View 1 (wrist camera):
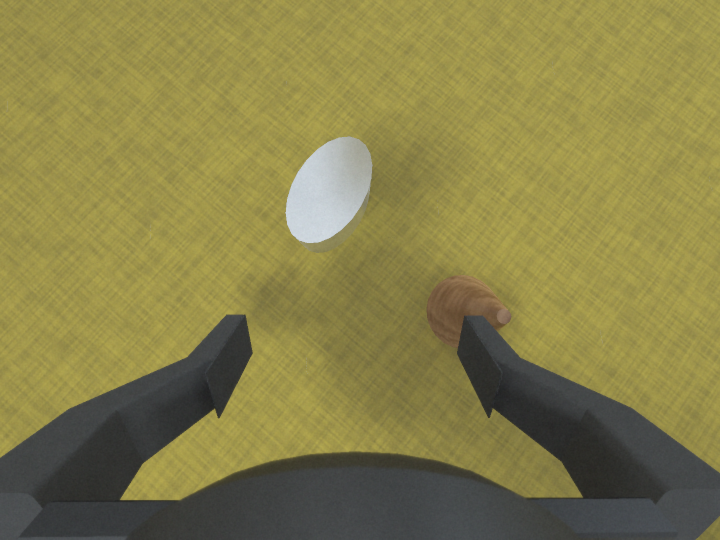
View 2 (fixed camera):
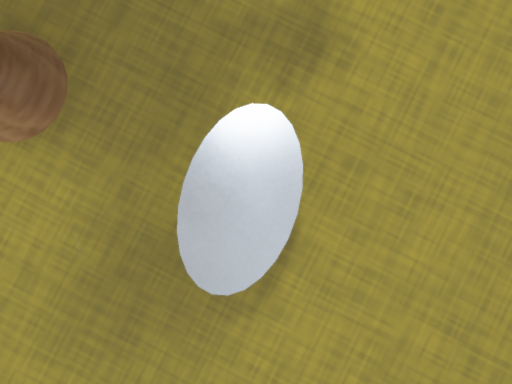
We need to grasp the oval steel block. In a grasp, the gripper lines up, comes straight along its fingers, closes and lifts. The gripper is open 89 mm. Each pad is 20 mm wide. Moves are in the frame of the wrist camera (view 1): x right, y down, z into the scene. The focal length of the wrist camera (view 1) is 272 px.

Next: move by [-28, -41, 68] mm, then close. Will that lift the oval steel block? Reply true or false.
false

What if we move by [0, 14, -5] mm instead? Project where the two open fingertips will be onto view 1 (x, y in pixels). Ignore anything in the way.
[244, 371] and [464, 372]

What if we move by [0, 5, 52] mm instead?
[284, 322] and [429, 322]

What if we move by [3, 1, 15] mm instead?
[268, 328] and [454, 329]

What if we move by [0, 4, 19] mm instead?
[265, 333] and [446, 334]

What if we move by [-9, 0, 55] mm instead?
[271, 313] and [414, 314]

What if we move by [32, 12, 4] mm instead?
[326, 359] and [530, 359]

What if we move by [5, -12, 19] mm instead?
[276, 300] and [456, 300]
